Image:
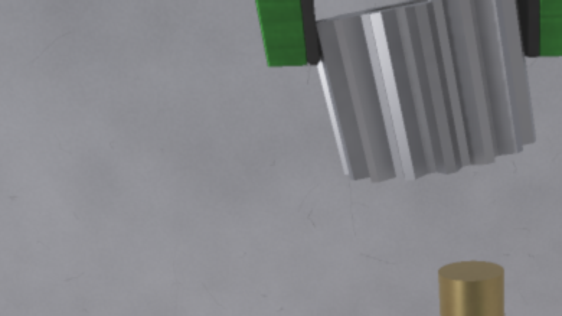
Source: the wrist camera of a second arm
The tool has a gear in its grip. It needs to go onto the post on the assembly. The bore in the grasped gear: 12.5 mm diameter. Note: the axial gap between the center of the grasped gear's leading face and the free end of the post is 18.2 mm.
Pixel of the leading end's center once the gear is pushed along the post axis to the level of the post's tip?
[445, 277]
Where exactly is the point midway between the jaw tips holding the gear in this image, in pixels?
[418, 57]
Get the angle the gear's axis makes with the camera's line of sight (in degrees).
79.0°
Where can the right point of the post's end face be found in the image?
[504, 269]
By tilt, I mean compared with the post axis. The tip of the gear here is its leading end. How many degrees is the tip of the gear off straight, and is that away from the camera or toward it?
1.6°, away from the camera
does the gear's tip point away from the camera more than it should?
yes
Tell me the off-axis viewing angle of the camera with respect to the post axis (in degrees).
72.4°
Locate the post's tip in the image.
[471, 270]
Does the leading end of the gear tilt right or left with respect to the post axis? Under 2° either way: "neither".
right
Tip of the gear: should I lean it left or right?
Left.
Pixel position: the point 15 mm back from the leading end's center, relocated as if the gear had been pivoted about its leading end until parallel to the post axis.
[435, 37]
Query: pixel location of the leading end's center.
[440, 153]
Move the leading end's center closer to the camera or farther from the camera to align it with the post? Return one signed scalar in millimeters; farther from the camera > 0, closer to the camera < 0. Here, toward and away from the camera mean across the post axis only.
3.1
